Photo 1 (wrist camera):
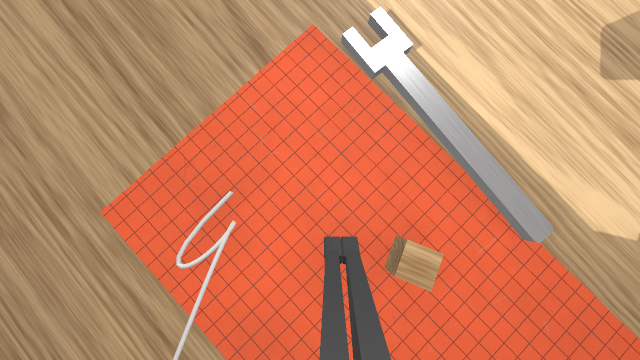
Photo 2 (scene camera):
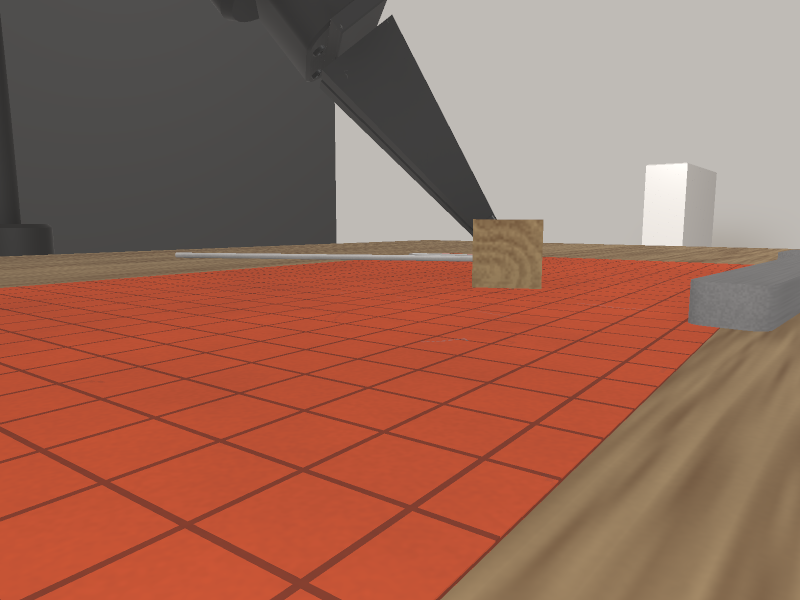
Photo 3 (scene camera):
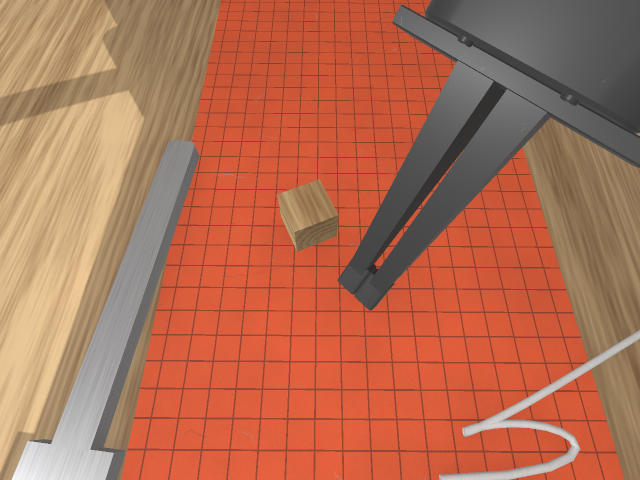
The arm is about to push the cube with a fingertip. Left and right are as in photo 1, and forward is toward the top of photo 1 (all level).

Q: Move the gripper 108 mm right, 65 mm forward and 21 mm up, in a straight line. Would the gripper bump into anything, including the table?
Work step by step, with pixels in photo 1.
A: Path of the gripper's tip: (340, 240) to (525, 131)
Height above the table: 10 mm to 32 mm
Nothing is in the way.
Answer: No.
